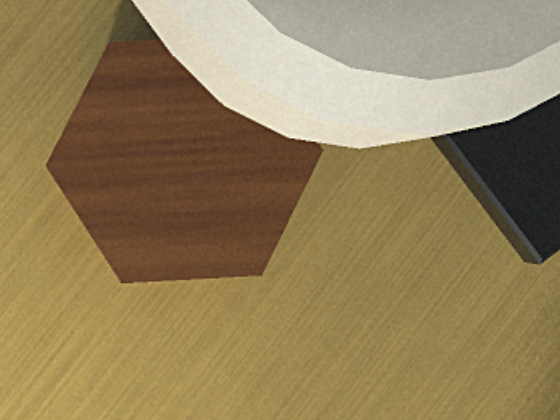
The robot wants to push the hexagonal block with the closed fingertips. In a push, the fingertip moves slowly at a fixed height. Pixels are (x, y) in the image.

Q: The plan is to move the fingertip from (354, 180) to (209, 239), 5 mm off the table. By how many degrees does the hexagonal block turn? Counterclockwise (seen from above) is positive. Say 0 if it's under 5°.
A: -27

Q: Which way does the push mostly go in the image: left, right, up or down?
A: left
